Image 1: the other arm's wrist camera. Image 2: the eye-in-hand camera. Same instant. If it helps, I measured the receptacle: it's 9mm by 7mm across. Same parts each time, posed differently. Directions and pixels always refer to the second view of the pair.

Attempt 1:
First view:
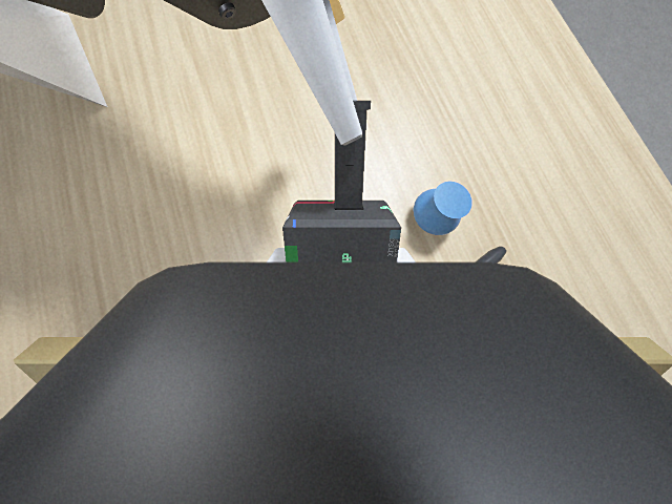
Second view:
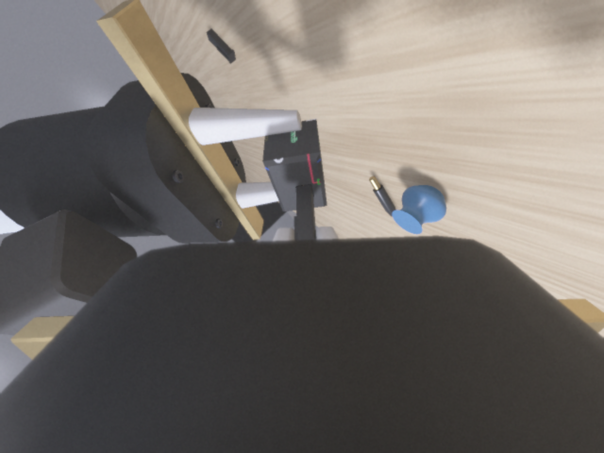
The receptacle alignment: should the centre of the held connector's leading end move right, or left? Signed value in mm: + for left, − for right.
0
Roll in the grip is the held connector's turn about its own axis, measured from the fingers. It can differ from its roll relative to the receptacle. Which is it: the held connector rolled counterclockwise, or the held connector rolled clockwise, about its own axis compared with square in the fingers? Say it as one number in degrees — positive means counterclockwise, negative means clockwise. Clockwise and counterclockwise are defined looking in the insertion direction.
+9
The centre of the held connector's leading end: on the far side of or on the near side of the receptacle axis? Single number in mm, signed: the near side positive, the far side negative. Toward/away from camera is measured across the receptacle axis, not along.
0
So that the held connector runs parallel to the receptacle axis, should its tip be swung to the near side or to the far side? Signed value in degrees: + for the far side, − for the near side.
0
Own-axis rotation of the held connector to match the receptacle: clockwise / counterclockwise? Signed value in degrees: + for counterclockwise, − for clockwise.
0
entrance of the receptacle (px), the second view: [305, 191]
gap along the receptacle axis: 0 mm

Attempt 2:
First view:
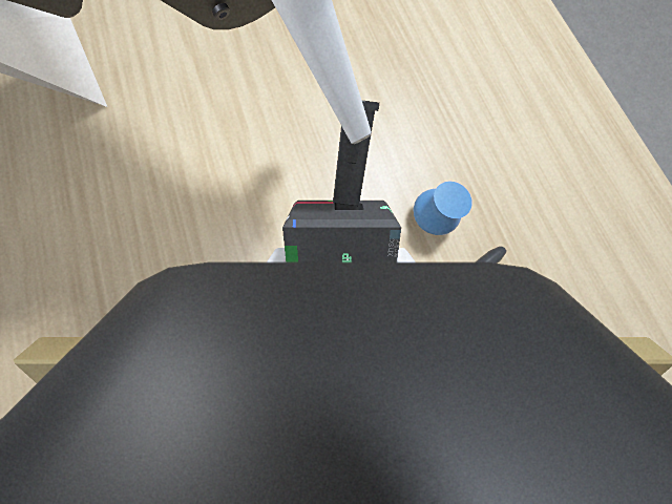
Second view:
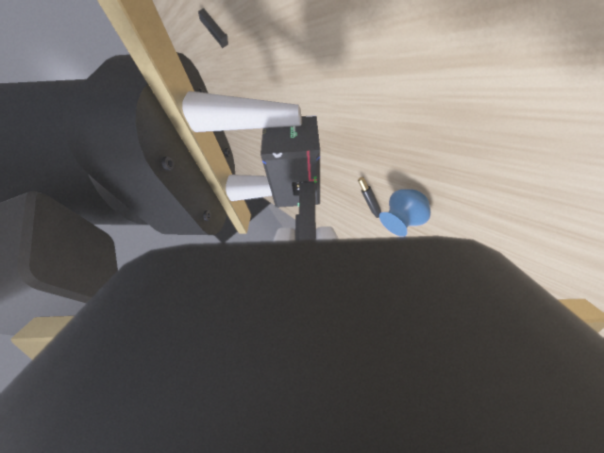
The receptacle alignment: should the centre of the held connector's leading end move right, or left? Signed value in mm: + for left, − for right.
+3
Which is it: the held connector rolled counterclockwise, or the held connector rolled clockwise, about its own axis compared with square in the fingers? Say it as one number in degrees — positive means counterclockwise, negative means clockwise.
+2
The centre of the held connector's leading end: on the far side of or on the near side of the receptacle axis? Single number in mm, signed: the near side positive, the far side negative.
+1
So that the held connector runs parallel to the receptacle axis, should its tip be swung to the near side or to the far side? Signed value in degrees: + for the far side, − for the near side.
+7
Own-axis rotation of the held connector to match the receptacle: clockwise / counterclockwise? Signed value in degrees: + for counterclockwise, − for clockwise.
+2
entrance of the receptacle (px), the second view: [300, 188]
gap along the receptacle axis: 1 mm
